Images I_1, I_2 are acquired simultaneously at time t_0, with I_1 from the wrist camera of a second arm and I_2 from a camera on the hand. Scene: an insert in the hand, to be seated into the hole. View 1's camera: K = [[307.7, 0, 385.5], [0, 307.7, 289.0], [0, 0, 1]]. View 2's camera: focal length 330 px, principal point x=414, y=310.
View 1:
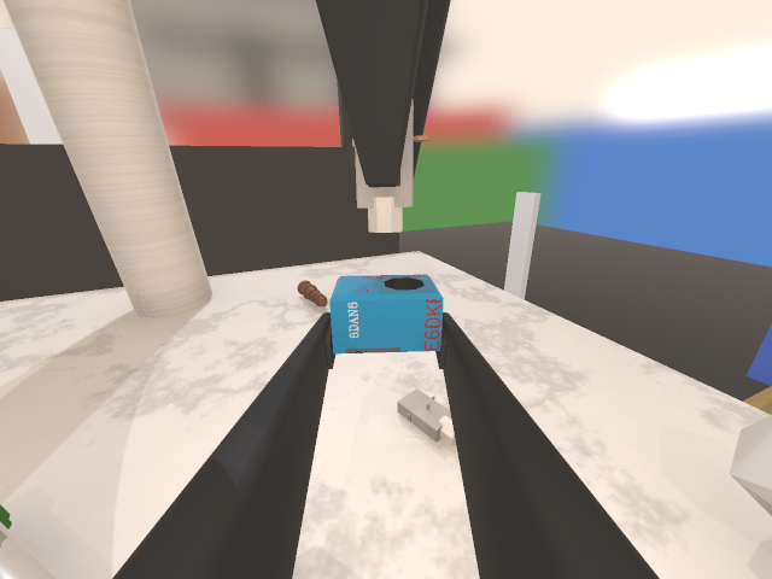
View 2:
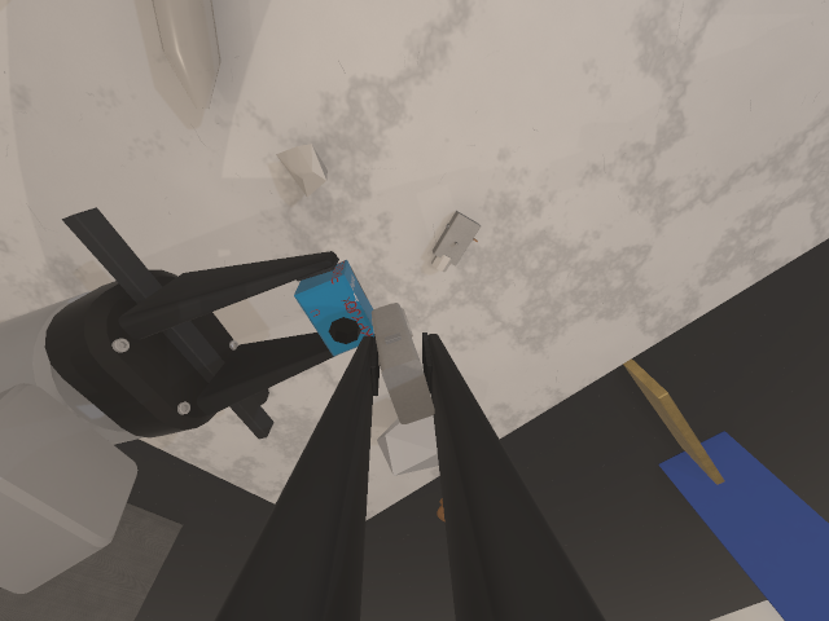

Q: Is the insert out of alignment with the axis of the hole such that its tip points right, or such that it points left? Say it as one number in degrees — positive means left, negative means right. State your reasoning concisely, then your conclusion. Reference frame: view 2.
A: Tip at x=389, y=318
30 mm back along its center line: x=405, y=376
If it were straight, that would be at x=395, y=380
The difference has a component of 9.3 px right
At about 4.13 px/mm, that's 9.3 / 4.13 = 2.3 mm
Its tail end leans asin(2.3 / 30) = 4° that way, so its tip points left
So: 4
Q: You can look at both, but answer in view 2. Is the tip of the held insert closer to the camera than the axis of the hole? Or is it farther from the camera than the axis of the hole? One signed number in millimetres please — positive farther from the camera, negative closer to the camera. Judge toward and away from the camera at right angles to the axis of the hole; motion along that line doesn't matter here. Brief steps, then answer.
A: View 2: tip at x=389, y=318, hole at x=344, y=331
View 1: tip at x=385, y=231, hole at x=404, y=283
Let g be the gap along the axis, d the offset away from view 2's camera, and s the offset to the right in view 2
s ≈ 14.8 mm
In view 2 it looks -5.5 mm out along the axis: 0.53 g + 0.84 d - 0.1 s = -5.5
In view 1 it looks 16.6 mm out along the axis: 0.95 g - 0.11 d + 0.29 s = 16.6
Solving: g = 11.6 mm, d = -12.1 mm
So: -12.1
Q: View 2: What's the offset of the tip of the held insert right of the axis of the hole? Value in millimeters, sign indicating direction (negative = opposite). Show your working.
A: Tip at x=389, y=318, hole at x=344, y=331
Gap along the axis ≈ 11.5 mm
Pushed straight in, it lands at x=387, y=302
Its miss has a component of 42.1 px right
Scale that way ≈ 2.84 px/mm
Offset = 42.1 / 2.84 = 14.8 mm
So: 14.8
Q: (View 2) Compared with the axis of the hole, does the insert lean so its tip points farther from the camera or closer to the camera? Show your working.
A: Tip at x=389, y=318
30 mm back along its center line: x=405, y=376
If it were straight, that would be at x=395, y=380
The difference has a component of 4.2 px closer to the camera
At about 3.26 px/mm, that's 4.2 / 3.26 = 1.3 mm
Its tail end leans asin(1.3 / 30) = 2° that way, so its tip points farther from the camera
So: Farther
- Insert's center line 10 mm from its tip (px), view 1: x=385, y=199
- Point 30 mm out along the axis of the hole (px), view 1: x=405, y=166
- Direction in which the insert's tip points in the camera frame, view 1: [0.01, 0.97, 0.24]
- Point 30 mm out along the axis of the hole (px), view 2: x=337, y=387
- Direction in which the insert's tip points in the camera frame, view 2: [-0.19, -0.44, 0.88]
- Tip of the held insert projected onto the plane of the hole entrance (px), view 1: x=386, y=266
